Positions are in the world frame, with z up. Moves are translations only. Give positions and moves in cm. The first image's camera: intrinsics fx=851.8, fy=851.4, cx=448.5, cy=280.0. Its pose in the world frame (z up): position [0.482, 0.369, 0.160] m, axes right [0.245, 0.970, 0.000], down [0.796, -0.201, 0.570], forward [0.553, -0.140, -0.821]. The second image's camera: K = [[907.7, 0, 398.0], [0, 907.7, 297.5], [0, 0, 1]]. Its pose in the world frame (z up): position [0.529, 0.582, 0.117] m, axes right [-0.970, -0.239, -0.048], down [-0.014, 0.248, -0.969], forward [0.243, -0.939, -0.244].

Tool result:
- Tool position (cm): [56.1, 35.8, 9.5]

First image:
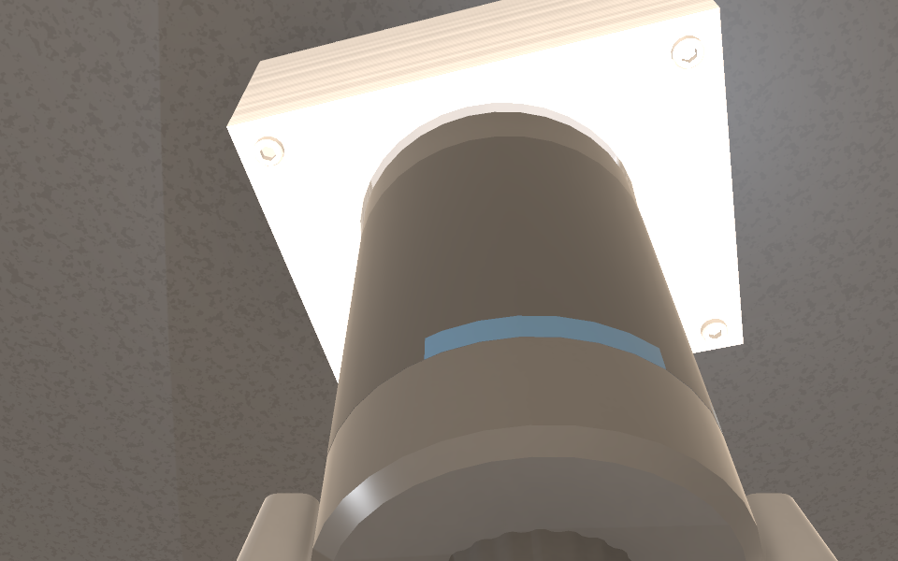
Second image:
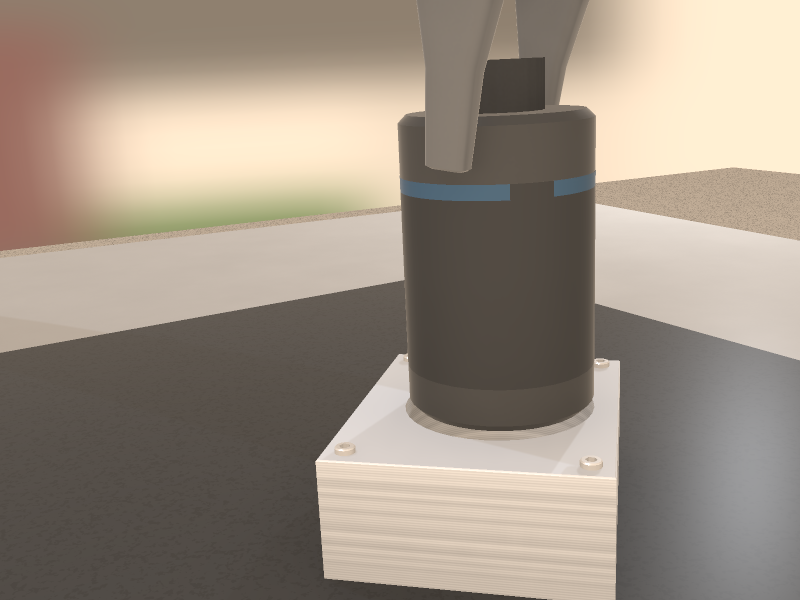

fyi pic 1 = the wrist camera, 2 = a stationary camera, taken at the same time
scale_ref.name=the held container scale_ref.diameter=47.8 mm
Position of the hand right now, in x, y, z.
[56.1, 35.8, 9.5]

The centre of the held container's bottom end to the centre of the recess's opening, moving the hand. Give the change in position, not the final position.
[0.1, 0.0, -0.1]
